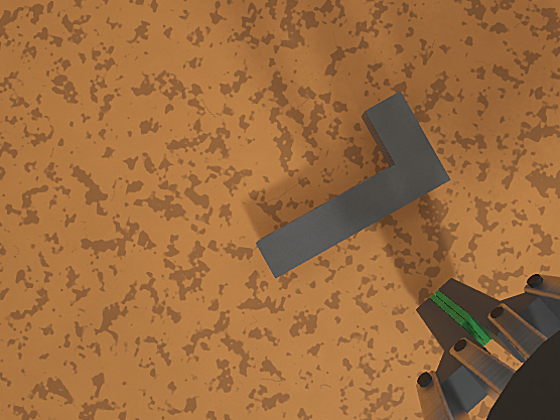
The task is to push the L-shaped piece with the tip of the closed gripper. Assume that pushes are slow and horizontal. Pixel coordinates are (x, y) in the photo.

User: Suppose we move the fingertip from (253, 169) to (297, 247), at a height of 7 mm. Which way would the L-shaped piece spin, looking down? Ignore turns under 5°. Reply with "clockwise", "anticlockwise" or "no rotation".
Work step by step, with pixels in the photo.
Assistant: In the photo, it goes mostly down.
The center of mass is at (361, 191).
The push's line passes left of the center of mass.
Pushing down, left of the center of mass, turns it counterclockwise.
Answer: anticlockwise
